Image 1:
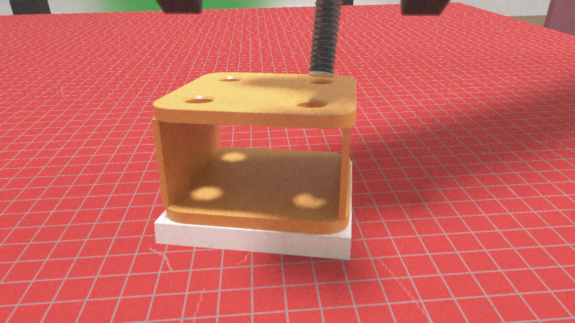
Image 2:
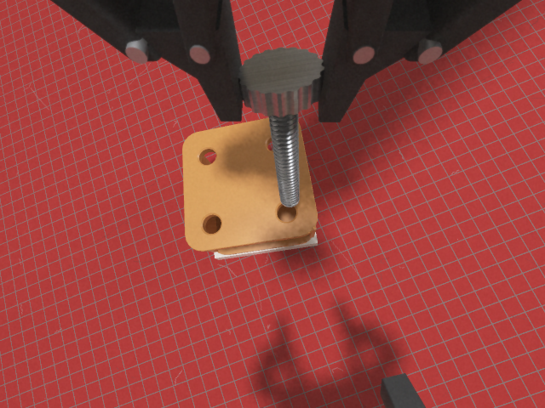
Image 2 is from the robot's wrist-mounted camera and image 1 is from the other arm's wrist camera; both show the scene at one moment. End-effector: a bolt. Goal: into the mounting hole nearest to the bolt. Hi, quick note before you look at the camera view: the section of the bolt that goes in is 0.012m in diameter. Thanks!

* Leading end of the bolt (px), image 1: x=321, y=76
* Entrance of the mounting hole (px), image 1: x=311, y=103
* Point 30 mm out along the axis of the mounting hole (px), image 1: x=312, y=31
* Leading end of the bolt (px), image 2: x=289, y=199
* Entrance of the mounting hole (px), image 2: x=286, y=211
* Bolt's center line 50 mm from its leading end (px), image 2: x=284, y=134
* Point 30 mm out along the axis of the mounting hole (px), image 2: x=282, y=198
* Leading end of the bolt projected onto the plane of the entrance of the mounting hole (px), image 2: x=290, y=204
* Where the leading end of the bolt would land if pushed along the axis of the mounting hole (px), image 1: x=320, y=101
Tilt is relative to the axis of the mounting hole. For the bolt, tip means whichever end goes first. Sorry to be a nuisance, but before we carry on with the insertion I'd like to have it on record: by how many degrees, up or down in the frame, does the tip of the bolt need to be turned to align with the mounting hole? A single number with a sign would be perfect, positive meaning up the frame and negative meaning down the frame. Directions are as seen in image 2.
+18°
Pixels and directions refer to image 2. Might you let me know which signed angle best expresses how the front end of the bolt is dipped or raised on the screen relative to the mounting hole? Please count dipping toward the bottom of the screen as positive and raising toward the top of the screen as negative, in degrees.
+18°
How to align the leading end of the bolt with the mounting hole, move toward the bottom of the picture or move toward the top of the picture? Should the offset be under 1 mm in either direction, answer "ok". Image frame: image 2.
Down
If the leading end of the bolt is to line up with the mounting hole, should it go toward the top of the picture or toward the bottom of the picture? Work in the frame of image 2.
Down
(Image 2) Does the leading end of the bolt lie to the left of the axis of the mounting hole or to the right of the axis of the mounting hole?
Right
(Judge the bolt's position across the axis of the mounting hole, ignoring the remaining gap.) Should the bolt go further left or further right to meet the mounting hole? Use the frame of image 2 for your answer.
left
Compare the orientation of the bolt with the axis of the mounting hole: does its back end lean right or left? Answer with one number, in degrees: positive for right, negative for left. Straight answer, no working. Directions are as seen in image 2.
1
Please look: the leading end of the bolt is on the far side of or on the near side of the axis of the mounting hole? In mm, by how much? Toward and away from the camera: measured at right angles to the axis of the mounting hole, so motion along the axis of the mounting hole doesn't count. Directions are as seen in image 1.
Far side, 4.2 mm
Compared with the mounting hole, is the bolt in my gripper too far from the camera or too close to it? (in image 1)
It's too far from the camera.
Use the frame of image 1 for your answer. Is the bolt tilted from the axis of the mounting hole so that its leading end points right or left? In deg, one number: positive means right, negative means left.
-5
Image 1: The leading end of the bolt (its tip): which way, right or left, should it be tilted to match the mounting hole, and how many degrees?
Right, 5°
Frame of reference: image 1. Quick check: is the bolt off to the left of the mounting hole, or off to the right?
It's off to the right.
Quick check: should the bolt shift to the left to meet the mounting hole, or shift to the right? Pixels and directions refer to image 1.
It should shift to the left.
